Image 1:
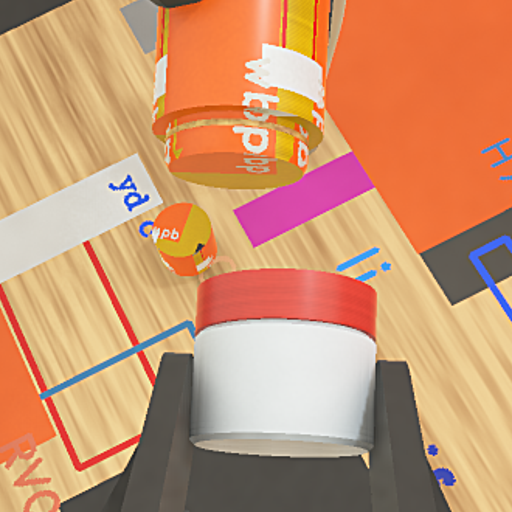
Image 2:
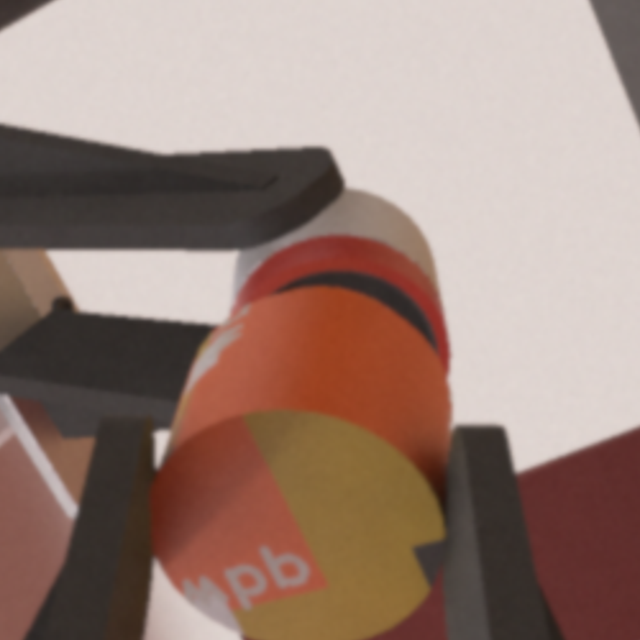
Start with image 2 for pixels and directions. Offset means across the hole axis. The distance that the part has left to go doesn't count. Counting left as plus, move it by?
-1.5 mm

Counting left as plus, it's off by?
1.5 mm

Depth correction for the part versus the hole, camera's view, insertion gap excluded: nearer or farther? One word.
farther

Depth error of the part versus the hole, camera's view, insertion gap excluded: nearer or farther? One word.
nearer

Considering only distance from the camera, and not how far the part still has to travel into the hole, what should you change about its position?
Move it farther from the camera

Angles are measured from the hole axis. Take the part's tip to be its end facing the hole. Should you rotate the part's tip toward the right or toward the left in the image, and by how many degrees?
Toward the left, 7.0°

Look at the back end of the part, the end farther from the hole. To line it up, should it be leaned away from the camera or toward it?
Toward it

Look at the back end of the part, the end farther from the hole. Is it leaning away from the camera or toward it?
Away
